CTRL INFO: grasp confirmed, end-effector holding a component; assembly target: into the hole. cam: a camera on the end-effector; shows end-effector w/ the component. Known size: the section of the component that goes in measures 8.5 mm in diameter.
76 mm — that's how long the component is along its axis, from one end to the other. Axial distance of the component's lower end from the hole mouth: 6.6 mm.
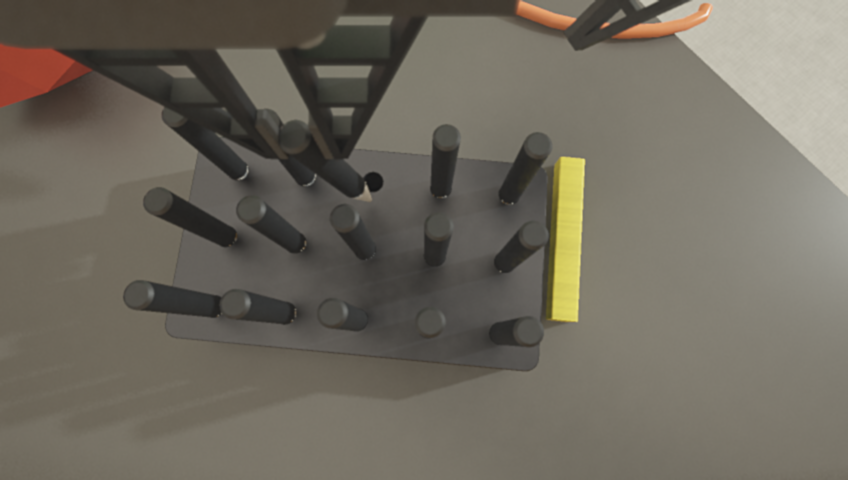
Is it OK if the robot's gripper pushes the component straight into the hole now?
No. Swing the component's upper end 9.1° to the right, pivoting on its lower end. Shift the component 3.5 mm to the right and 8.7 mm further from the camera. Then push it straight in.
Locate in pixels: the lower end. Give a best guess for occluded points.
[369, 199]
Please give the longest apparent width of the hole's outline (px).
22
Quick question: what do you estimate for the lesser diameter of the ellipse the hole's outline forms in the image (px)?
21
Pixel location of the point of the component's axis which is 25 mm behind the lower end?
[351, 184]
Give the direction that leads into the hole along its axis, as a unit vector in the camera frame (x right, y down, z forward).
[0.00, 0.19, 0.98]
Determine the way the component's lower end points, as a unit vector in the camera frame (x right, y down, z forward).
[0.15, 0.13, 0.98]
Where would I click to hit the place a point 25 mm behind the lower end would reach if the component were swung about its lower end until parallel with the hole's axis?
[362, 179]
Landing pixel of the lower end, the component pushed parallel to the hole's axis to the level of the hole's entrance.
[371, 204]
